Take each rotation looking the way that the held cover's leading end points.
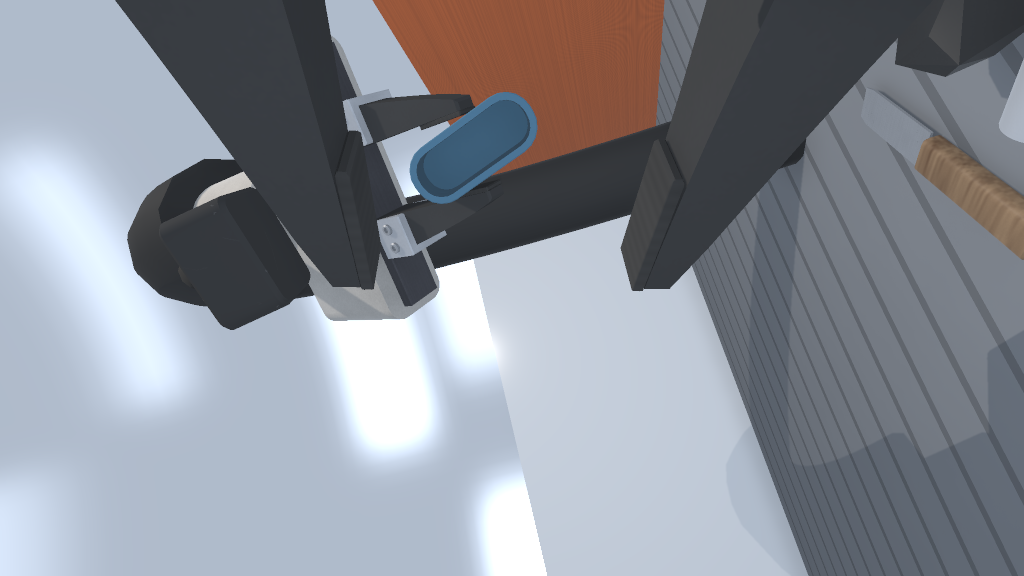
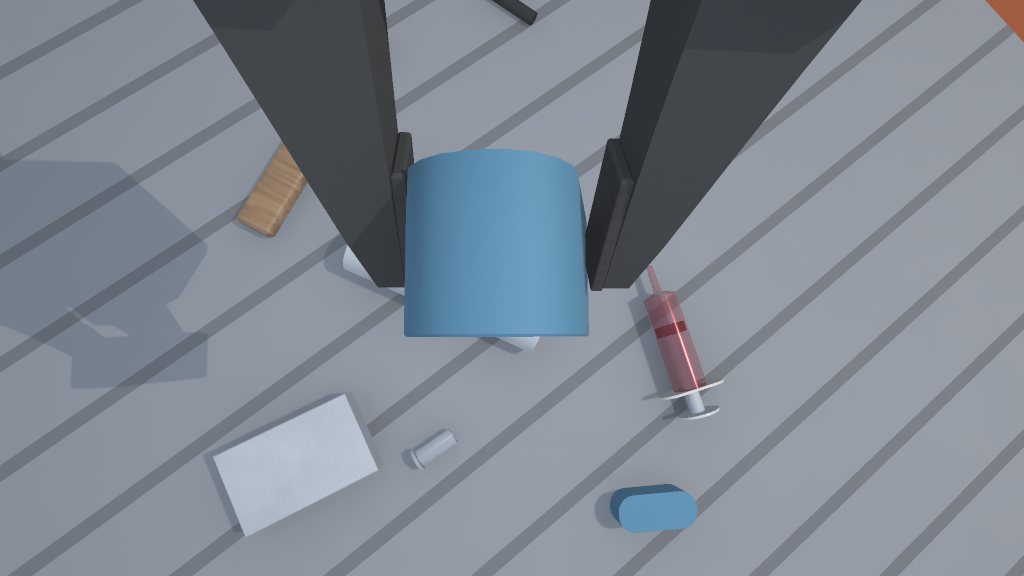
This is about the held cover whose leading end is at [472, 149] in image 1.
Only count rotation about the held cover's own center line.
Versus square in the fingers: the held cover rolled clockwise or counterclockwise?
Clockwise
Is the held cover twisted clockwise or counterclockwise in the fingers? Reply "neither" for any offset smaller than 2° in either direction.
Clockwise
